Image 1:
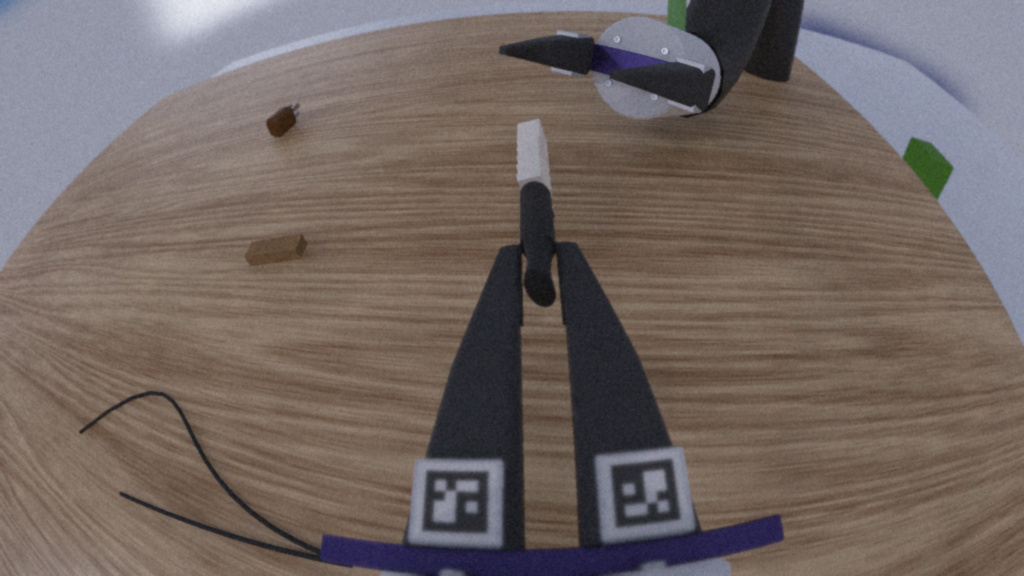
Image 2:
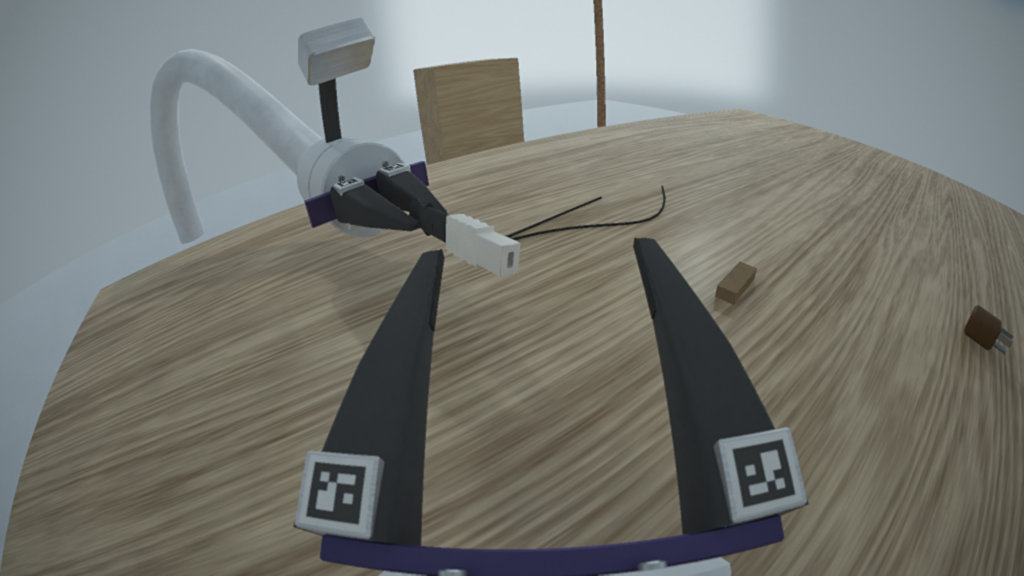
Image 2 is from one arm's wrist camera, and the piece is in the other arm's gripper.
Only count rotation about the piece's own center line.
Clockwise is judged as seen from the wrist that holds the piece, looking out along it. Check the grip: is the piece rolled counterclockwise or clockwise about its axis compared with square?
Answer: Counterclockwise

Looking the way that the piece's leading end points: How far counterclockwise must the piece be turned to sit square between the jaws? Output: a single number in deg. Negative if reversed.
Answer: -11.9

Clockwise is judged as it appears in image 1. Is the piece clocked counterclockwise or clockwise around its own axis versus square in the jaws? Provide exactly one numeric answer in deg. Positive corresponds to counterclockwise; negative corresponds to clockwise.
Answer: 11.9

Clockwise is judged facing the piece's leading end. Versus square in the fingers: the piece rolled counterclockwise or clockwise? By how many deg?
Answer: 11.9° clockwise
